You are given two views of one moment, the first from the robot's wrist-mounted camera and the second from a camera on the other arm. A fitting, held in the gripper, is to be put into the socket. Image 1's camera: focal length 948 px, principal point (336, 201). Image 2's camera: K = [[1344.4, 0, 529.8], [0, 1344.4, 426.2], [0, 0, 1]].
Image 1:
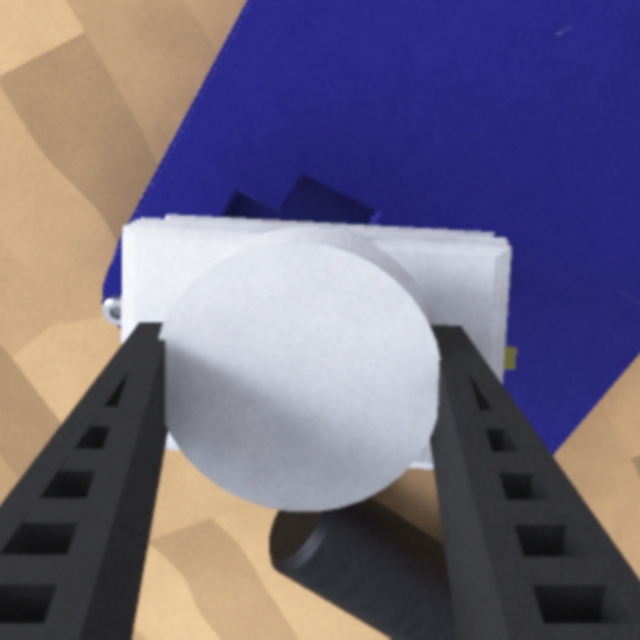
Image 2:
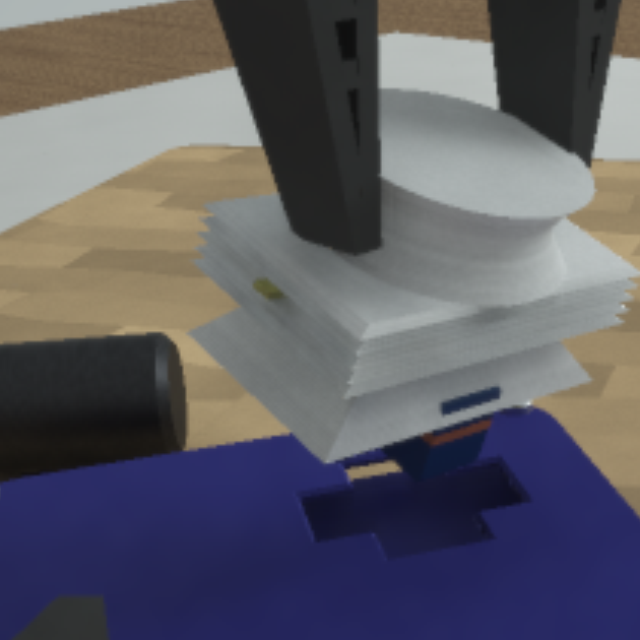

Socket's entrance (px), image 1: (297, 263)
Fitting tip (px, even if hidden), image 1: (330, 302)
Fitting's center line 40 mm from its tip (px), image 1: (301, 367)
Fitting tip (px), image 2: (383, 418)
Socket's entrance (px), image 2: (411, 496)
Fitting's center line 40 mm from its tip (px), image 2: (454, 185)
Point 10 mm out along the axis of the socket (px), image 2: (407, 441)
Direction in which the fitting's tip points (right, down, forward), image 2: [-0.30, 0.79, 0.53]
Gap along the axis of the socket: 17 mm
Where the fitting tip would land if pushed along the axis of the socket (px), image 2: (391, 514)
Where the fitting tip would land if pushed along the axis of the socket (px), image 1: (328, 255)

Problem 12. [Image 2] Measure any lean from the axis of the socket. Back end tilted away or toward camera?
toward

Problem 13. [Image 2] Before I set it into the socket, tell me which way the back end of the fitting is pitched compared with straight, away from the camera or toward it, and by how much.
Toward the camera by 11°

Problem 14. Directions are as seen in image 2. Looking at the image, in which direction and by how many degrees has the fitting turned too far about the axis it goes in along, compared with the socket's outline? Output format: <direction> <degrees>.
counterclockwise 28

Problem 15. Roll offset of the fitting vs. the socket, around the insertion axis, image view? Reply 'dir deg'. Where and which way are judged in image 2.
ccw 28

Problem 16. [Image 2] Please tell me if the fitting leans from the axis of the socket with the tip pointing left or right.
Left

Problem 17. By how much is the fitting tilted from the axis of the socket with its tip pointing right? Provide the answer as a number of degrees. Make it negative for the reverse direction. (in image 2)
-18

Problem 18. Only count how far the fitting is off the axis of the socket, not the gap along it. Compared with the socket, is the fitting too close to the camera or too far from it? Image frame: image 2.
Too close

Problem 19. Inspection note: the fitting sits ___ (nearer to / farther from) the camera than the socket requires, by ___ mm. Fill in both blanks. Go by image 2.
Nearer to, 5 mm
